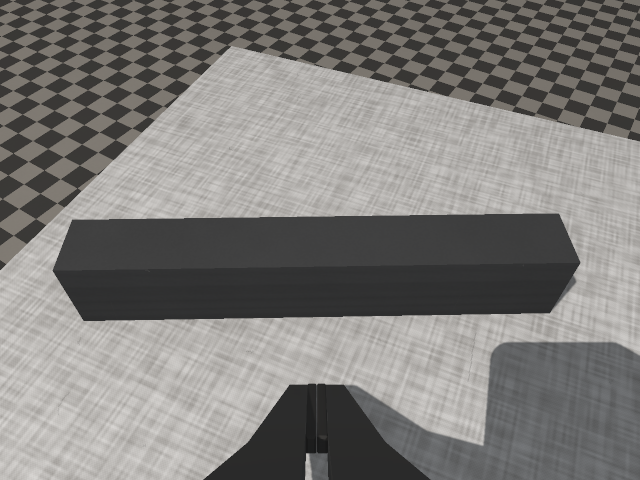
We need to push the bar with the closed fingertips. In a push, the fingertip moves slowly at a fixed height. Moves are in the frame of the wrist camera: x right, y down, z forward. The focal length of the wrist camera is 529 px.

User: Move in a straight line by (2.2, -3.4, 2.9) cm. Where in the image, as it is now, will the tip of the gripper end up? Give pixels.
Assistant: (387, 258)

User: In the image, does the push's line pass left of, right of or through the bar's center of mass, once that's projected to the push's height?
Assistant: Right of it

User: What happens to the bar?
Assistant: It slides, and turns counterclockwise by about 15° (seen from above).
